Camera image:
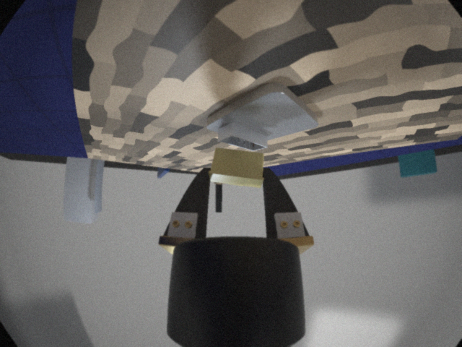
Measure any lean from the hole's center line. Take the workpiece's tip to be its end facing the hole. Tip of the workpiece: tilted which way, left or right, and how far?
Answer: 7° to the right
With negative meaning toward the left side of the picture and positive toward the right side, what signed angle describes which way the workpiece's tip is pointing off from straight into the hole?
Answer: +7°
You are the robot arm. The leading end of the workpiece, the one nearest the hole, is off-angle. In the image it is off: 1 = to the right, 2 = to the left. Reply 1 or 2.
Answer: 1
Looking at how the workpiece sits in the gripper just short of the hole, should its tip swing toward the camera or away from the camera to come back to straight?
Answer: Its tip should swing 19° toward the camera.
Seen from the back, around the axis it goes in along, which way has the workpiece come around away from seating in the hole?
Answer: Counterclockwise
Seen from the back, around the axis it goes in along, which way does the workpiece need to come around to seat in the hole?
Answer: Clockwise
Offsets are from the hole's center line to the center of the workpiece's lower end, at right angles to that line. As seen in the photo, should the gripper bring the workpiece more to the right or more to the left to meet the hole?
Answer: It should bring it more to the right.
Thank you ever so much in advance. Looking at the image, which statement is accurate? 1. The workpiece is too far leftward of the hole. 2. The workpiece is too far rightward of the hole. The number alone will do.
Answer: 1
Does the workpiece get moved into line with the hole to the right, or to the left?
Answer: right
